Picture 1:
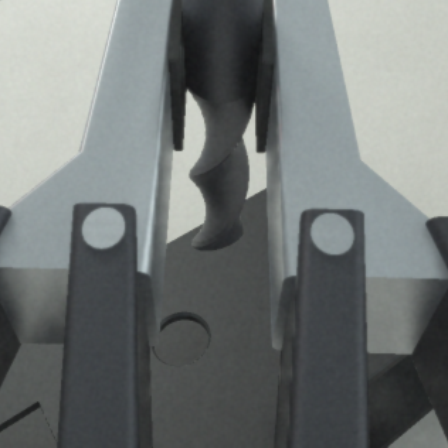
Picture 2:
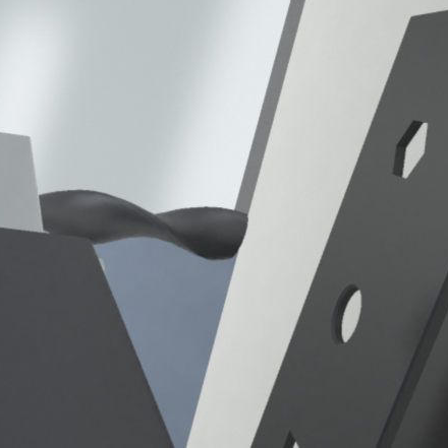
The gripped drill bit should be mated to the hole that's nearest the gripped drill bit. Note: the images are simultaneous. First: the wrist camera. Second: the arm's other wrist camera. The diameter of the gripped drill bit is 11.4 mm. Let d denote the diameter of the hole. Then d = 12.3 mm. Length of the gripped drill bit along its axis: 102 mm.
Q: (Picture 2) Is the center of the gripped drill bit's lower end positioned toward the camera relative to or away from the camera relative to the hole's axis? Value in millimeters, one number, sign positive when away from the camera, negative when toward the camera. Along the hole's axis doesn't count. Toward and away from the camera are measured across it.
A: -6
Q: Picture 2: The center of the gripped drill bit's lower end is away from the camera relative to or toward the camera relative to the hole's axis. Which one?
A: Toward
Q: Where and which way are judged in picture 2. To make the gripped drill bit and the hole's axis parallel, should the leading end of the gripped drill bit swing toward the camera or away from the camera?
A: Toward
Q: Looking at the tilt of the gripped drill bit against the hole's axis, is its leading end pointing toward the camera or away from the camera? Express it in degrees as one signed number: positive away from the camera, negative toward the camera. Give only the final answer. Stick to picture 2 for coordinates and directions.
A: 18
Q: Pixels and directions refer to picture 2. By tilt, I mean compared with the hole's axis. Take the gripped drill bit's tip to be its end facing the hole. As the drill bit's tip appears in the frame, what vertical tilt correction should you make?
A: Tip tilted down
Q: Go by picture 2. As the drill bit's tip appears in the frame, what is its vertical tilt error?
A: Tip tilted up
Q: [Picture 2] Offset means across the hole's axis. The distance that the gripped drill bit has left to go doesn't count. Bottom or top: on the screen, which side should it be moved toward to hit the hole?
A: bottom
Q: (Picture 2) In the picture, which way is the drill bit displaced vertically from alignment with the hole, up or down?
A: Up
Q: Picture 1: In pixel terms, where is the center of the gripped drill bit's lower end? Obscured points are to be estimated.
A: [217, 237]
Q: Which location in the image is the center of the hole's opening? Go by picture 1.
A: [180, 338]
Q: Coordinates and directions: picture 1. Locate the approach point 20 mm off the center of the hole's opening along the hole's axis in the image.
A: [169, 273]
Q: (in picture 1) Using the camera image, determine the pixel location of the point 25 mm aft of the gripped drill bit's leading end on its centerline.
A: [218, 176]
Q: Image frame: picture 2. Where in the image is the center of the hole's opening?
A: [345, 314]
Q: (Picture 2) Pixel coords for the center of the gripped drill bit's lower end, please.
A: [237, 236]
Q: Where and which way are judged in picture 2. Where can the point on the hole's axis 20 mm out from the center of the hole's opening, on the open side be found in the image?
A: [249, 285]
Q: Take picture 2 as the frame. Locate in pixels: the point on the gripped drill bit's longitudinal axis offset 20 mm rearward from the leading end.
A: [147, 225]
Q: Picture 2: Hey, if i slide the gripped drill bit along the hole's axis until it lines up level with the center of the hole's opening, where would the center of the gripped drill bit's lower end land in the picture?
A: [369, 274]
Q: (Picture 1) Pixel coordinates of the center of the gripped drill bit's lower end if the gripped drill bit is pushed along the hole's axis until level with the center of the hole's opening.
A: [229, 325]
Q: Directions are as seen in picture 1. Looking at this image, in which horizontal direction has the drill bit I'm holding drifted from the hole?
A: To the right.
